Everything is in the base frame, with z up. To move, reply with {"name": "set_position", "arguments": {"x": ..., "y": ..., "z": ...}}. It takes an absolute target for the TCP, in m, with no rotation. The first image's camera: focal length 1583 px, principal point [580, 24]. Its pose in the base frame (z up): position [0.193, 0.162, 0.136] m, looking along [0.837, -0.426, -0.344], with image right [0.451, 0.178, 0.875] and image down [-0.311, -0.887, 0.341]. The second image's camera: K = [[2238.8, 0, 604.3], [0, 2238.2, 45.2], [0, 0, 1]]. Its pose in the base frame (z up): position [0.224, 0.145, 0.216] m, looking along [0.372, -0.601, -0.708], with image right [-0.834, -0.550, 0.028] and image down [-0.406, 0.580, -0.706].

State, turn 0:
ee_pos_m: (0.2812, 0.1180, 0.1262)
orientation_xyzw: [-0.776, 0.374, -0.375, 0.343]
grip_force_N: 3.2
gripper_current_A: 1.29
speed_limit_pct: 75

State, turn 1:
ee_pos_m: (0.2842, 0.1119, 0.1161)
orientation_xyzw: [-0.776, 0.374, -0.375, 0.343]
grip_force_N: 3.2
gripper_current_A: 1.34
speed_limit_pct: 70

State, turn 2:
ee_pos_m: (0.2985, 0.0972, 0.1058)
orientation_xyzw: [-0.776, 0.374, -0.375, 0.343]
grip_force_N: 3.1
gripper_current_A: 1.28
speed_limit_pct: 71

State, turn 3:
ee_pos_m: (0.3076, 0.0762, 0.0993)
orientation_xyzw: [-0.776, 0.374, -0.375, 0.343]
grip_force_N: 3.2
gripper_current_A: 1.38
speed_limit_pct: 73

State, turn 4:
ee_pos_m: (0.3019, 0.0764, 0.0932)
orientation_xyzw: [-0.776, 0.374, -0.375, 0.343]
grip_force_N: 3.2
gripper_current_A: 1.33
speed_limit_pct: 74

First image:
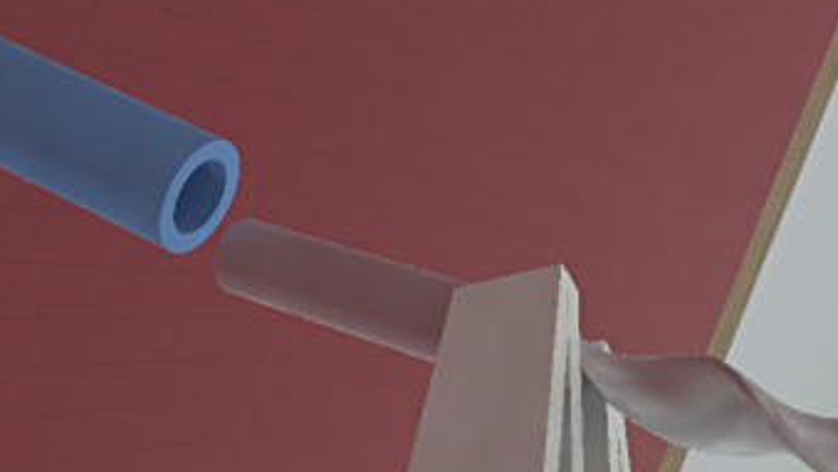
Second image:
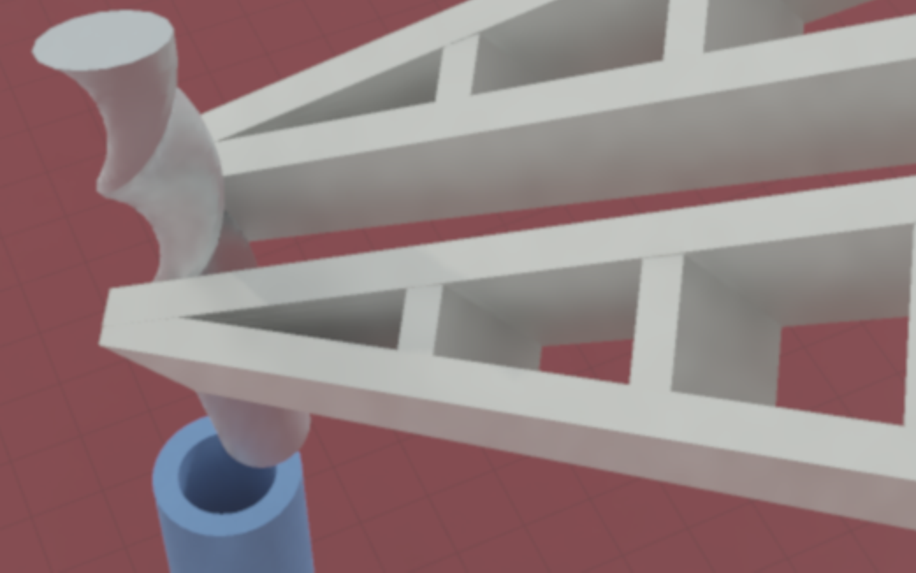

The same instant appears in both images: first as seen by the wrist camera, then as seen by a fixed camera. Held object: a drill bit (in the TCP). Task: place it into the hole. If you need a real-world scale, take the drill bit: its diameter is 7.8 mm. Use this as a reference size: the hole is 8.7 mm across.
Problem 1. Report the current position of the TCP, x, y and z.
(0.3019, 0.0764, 0.0932)

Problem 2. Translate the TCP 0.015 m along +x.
{"name": "set_position", "arguments": {"x": 0.3169, "y": 0.0764, "z": 0.0932}}

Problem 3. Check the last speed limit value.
74%
